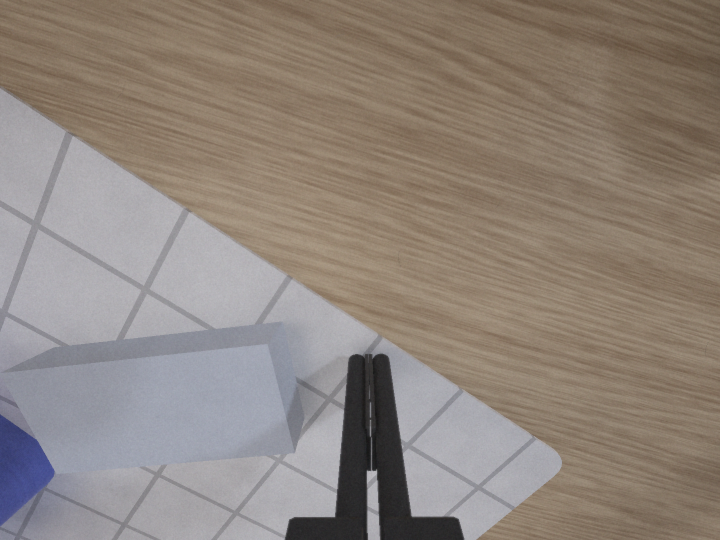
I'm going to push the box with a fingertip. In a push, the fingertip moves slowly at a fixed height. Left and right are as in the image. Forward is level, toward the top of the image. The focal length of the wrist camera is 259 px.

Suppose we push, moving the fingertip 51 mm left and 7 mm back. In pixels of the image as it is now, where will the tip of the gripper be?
(271, 381)

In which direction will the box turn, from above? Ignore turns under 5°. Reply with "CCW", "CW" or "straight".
straight
